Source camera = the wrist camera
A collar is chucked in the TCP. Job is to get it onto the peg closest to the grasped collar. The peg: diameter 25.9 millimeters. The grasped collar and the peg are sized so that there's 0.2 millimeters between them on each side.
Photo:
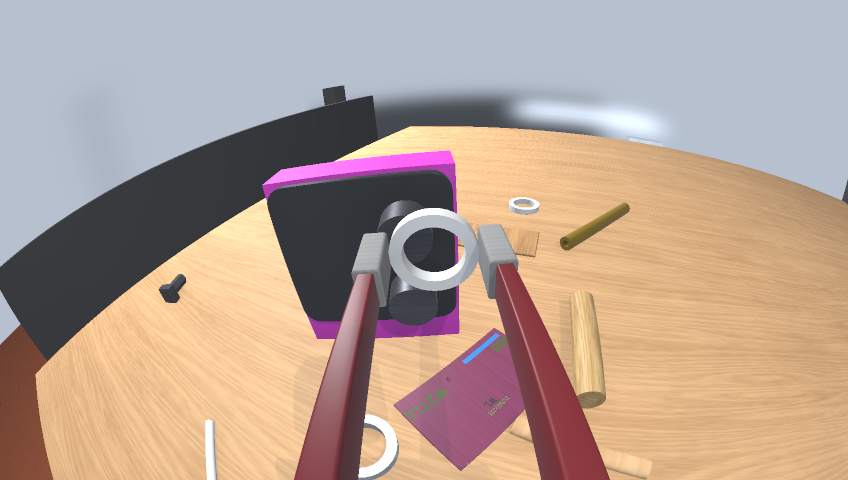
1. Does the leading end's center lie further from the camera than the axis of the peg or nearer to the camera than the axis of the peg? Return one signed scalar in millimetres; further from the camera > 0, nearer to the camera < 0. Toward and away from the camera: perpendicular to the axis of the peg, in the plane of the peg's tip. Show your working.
Leading end at [434, 247], peg at [404, 241]
Gap along the axis ≈ 7.4 mm
Pushed straight on, it lands at [433, 238]
Its miss has a component of 2.9 px nearer to the camera
Scale that way ≈ 1.93 px/mm
Offset = 2.9 / 1.93 = 1.5 mm
=> -1.5
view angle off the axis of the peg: 31 degrees
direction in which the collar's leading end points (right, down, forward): [0.05, -0.51, 0.86]
